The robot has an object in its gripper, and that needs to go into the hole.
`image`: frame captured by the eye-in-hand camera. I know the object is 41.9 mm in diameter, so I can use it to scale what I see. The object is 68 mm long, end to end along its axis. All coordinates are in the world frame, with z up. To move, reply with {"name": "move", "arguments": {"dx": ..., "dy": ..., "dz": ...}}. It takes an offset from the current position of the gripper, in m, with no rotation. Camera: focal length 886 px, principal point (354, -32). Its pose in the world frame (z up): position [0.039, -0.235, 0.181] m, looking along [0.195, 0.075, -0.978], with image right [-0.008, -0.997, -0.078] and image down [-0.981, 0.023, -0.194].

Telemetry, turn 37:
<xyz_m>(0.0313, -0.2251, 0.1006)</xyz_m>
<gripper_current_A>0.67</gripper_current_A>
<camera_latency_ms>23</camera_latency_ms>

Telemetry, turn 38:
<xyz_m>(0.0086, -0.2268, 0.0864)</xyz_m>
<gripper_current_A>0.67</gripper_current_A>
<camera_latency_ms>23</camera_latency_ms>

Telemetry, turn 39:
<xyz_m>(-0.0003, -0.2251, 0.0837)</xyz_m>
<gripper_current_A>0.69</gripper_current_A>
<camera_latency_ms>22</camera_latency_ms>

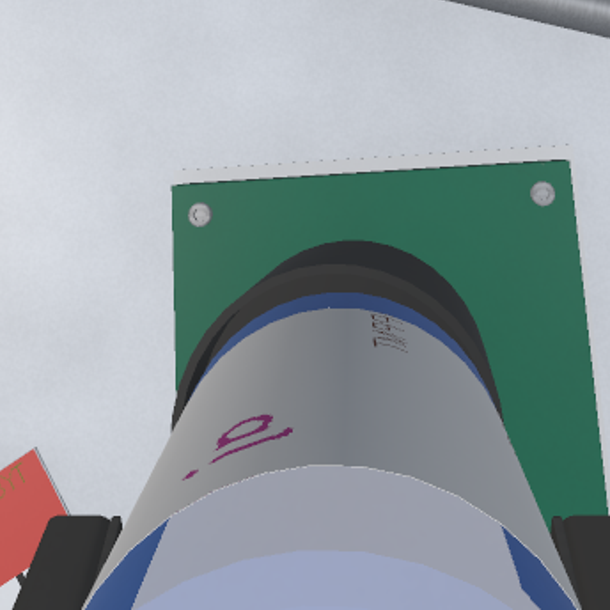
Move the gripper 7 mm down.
{"name": "move", "arguments": {"dx": 0.0000, "dy": 0.0000, "dz": -0.0070}}

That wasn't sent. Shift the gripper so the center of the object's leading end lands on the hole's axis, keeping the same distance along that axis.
{"name": "move", "arguments": {"dx": -0.0008, "dy": 0.0015, "dz": 0.0000}}

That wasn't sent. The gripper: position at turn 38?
(0.0086, -0.2268, 0.0864)

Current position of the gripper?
(-0.0003, -0.2251, 0.0837)
